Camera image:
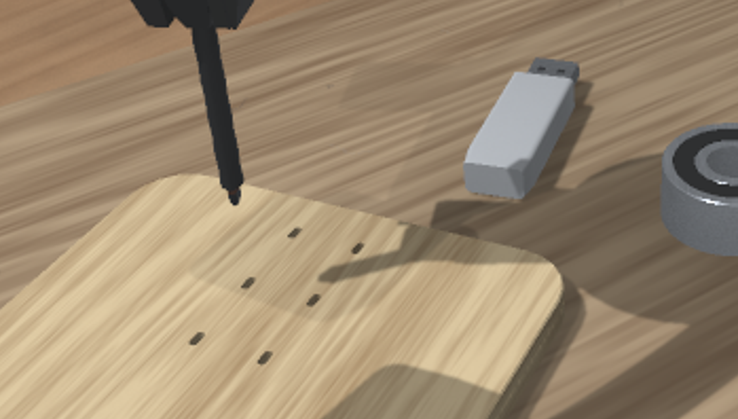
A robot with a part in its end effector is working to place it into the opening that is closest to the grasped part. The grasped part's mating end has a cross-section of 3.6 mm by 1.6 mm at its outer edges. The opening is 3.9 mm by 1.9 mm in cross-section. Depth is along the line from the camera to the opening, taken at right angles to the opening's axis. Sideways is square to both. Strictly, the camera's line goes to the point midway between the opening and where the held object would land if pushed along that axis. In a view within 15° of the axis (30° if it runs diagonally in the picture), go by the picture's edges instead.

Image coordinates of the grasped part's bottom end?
(236, 202)
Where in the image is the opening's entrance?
(248, 283)
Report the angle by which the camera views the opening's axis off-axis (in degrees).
52
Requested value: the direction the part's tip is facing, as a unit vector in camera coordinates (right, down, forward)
[-0.01, 0.83, 0.56]
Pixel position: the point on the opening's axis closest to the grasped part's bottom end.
(226, 197)
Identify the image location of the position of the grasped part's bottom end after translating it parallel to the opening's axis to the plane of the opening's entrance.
(257, 288)
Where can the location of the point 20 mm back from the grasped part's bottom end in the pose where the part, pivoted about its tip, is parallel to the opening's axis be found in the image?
(214, 115)
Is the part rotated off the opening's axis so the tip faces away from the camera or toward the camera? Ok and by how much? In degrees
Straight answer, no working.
5° toward
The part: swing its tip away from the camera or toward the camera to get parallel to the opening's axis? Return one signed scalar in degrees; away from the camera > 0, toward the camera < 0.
5
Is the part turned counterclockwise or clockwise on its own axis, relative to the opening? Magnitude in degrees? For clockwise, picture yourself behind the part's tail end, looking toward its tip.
Can't tell exactly from this view: somewhere between 10° clockwise and 37° counterclockwise. A closer look or another angle would help.
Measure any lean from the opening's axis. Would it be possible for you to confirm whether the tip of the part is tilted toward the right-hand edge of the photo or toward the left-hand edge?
It is tilted toward the left-hand edge.
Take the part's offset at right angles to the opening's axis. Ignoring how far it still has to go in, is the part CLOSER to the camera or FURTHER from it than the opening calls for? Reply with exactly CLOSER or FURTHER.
CLOSER
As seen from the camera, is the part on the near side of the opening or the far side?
near
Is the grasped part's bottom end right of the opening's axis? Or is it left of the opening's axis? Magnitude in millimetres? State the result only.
1.5 mm right
